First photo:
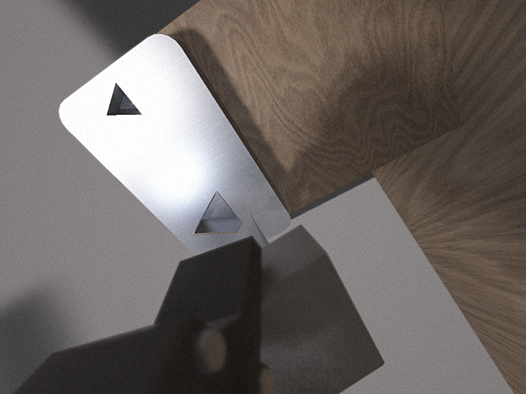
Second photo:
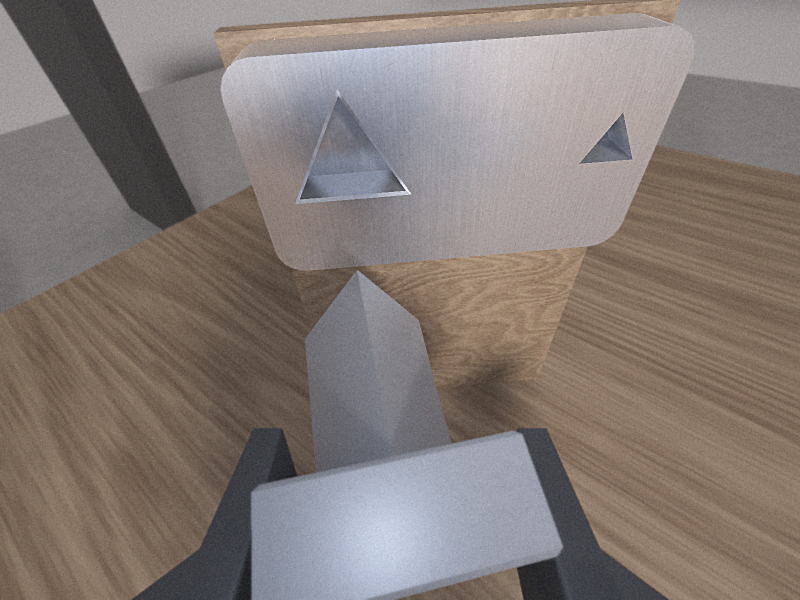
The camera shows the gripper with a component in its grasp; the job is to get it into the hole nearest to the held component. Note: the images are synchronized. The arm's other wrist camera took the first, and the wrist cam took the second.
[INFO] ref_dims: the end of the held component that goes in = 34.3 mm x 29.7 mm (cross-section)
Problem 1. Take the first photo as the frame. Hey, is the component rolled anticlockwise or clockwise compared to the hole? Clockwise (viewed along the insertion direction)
Clockwise
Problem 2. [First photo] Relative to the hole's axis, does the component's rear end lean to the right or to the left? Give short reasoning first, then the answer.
Tip at (249,249)
50 mm back along its center line: (276,329)
If it were straight, that would be at (255,356)
The difference has a component of 18.4 px to the right
At about 3.17 px/mm, that's 18.4 / 3.17 = 5.8 mm
Its rear end leans asin(5.8 / 50) = 7° that way, so its tip points to the left
=> Right
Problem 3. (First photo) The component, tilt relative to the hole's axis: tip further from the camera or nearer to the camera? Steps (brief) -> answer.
Tip at (249,249)
50 mm back along its center line: (276,329)
If it were straight, that would be at (255,356)
The difference has a component of 20.9 px nearer to the camera
At about 1.87 px/mm, that's 20.9 / 1.87 = 11.2 mm
Its rear end leans asin(11.2 / 50) = 13° that way, so its tip points further from the camera
=> Further
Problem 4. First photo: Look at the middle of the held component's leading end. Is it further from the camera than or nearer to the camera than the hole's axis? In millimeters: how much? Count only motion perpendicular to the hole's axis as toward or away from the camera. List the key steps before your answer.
The first photo: tip at (249,249), hole at (219,220)
The second photo: tip at (361,312), hole at (348,167)
Let g be the gap along the axis, d the offset away from the first photo's camera, and s the offset to the right in the first photo
s ≈ 17.0 mm
In the first photo it looks 12.9 mm out along the axis: 0.58 g + 0.81 d - 0.07 s = 12.9
In the second photo it looks 37.8 mm out along the axis: 0.44 g - 0.38 d + 0.81 s = 37.8
Solving: g = 43.0 mm, d = -13.4 mm
=> 13.4 mm nearer
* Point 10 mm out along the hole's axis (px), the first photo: (218,229)
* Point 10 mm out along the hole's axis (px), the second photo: (348,183)
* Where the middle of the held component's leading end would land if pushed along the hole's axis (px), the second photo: (360,224)
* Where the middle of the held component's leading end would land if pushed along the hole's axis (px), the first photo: (246,204)
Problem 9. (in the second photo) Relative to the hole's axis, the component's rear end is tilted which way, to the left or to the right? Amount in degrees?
8 degrees right
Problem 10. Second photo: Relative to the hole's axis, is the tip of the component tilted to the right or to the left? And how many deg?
8 degrees left
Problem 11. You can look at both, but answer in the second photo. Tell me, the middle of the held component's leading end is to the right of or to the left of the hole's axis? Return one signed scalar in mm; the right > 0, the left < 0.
+4.0
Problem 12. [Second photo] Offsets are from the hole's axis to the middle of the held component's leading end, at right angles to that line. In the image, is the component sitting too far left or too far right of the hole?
Right
